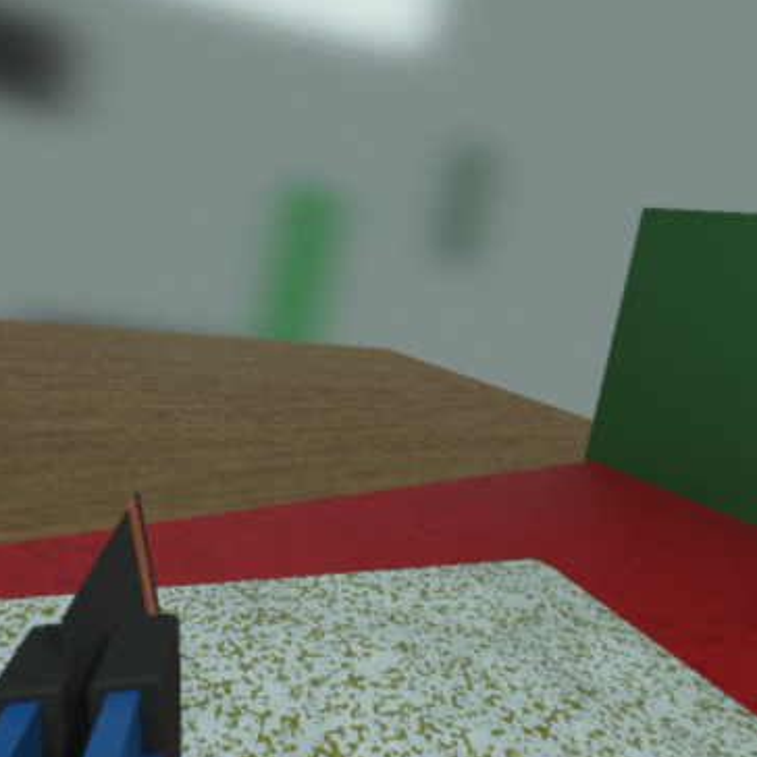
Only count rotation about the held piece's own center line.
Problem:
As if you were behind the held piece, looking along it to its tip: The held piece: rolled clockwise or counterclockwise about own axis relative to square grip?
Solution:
Counterclockwise
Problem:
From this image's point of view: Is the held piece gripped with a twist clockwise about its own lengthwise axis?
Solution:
No
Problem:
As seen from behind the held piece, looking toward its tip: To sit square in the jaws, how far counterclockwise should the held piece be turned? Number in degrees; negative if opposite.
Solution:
-9
